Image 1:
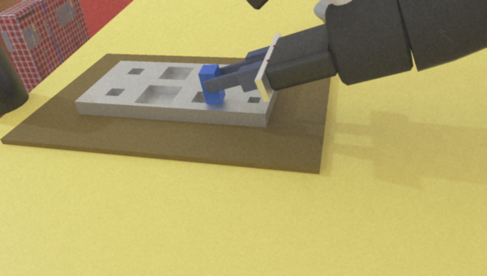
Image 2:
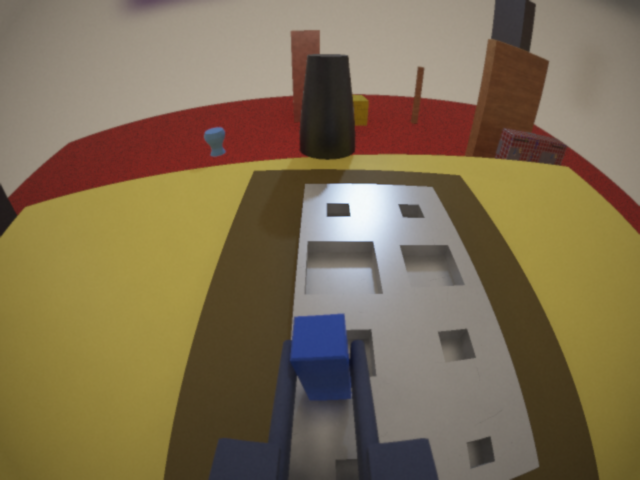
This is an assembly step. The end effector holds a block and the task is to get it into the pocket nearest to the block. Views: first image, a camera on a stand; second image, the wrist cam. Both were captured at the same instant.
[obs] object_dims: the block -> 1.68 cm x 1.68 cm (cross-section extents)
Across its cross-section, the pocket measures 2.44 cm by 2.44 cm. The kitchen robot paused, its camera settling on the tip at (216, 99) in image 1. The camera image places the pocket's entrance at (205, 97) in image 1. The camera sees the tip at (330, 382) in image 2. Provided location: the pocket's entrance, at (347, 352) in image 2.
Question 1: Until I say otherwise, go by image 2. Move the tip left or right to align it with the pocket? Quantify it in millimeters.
Right, 5.5 mm
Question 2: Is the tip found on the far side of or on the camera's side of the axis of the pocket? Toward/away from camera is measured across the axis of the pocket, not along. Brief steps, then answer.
Image 2: tip at (330, 382), pocket at (347, 352)
Image 1: tip at (216, 99), pocket at (205, 97)
Let g be the gap along the axis, d the offset away from image 2's camera, and s the offset to the right in image 2
s ≈ -5.5 mm
In image 2 it looks -13.7 mm out along the axis: 0.43 g + 0.9 d + 0.05 s = -13.7
In image 1 it looks -4.3 mm out along the axis: 0.88 g + 0.24 d + 0.41 s = -4.3
Solving: g = 2.0 mm, d = -15.9 mm
Final answer: Camera's side
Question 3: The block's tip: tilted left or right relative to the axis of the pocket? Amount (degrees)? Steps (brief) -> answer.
Tip at (330, 382)
30 mm back along its center line: (321, 348)
If it were straight, that would be at (332, 353)
The difference has a component of 11.6 px left
At about 3.05 px/mm, that's 11.6 / 3.05 = 3.8 mm
Its tail end leans asin(3.8 / 30) = 7° that way, so its tip points right
Final answer: Right, 7°
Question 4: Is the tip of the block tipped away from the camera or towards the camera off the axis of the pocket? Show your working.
If it were straight, the block would be seen about 19° from end-on
It's seen about 23° from end-on
Its tail end leans 23 - 19 = 4° away from the camera, so its tip points towards the camera
Final answer: Towards
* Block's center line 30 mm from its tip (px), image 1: (210, 75)
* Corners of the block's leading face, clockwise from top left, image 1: (211, 95), (225, 95), (221, 104), (207, 104)
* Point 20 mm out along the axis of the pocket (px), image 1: (202, 80)
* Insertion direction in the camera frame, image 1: [0.07, 0.82, 0.57]
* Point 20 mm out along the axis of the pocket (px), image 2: (350, 331)
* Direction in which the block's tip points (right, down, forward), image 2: [0.12, 0.78, 0.62]
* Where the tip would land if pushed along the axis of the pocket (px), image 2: (330, 383)
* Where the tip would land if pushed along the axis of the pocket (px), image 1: (216, 101)
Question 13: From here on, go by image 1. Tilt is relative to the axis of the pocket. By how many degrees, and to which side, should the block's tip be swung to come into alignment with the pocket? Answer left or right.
6 degrees, left
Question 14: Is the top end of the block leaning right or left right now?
Left
